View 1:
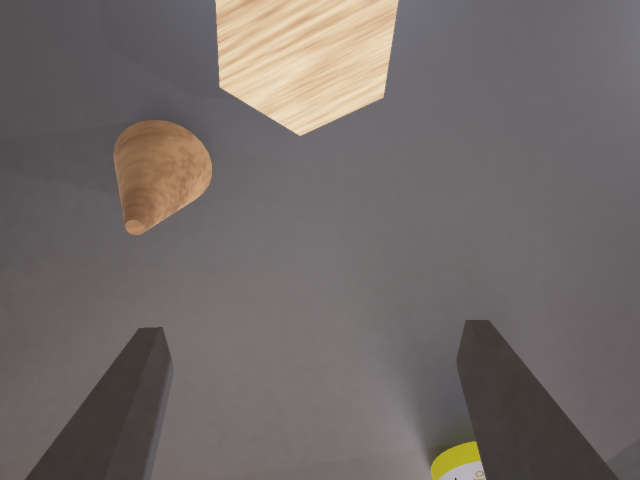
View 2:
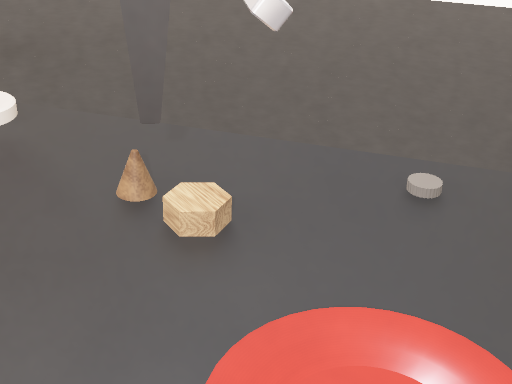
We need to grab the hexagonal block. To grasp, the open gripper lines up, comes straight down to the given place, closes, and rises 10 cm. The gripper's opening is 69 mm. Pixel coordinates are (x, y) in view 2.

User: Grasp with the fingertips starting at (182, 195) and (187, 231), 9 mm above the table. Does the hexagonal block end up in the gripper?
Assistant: Yes
